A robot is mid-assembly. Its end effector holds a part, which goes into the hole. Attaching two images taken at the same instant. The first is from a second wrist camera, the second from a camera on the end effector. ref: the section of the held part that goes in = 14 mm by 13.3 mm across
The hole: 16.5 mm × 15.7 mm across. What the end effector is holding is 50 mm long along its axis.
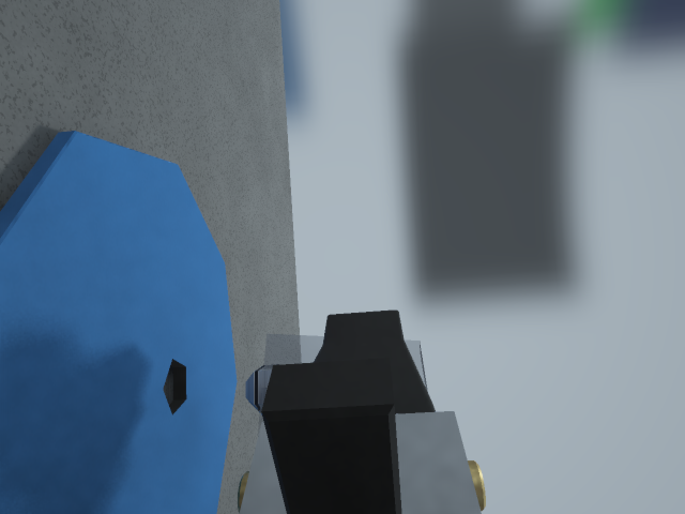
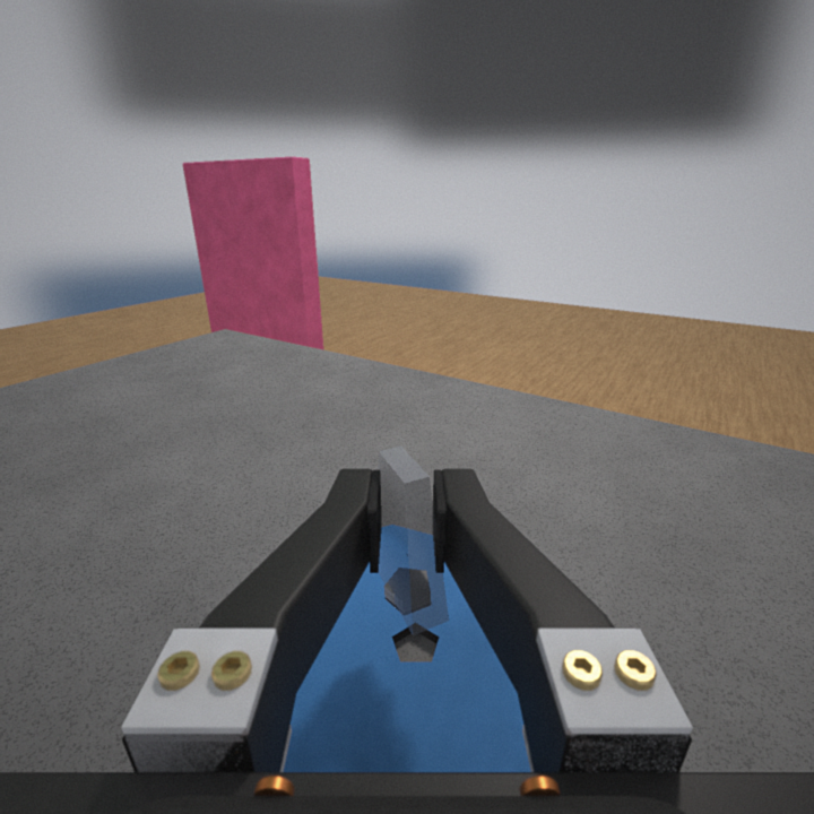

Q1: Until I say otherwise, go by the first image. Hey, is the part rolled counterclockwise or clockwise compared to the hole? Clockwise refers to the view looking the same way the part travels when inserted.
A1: counterclockwise
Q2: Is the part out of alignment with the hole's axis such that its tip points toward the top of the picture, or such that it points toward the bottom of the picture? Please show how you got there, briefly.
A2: Tip at (248, 390)
50 mm back along its center line: (424, 374)
If it were straight, that would be at (424, 379)
The difference has a component of 5.0 px toward the top of the picture
At about 3.74 px/mm, that's 5.0 / 3.74 = 1.3 mm
Its rear end leans asin(1.3 / 50) = 1° that way, so its tip points toward the bottom of the picture
So: down
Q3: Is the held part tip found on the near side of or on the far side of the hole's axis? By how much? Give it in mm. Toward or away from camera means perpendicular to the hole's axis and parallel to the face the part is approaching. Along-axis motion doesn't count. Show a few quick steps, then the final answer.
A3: The first image: tip at (248, 390), hole at (176, 385)
The second image: tip at (409, 604), hole at (415, 643)
Let g be the gap along the axis, d the offset away from the first image's camera, and s the offset downward in the first image
s ≈ 2.7 mm
In the first image it looks 19.5 mm out along the axis: 0.91 g + 0.42 d = 19.5
In the second image it looks -1.9 mm across the axis (right is positive): 0.64 d + 0.76 s = -1.9
Solving: g = 24.3 mm, d = -6.2 mm
So: 6.2 mm to the near side
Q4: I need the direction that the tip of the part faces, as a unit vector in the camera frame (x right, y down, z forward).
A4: [-0.99, 0.11, 0.09]
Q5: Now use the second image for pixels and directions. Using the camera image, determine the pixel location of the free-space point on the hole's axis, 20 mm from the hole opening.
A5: (416, 599)
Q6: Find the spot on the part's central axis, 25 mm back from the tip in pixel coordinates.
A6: (406, 539)
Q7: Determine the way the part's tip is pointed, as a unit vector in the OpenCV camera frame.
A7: [0.04, 0.91, 0.41]
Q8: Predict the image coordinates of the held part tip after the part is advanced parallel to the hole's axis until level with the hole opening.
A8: (409, 660)
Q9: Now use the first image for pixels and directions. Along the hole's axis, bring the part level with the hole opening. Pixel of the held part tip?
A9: (166, 395)
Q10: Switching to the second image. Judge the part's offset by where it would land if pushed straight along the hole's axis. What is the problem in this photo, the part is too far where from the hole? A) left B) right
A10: A
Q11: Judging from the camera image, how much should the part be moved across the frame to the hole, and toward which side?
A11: 2.0 mm toward the right
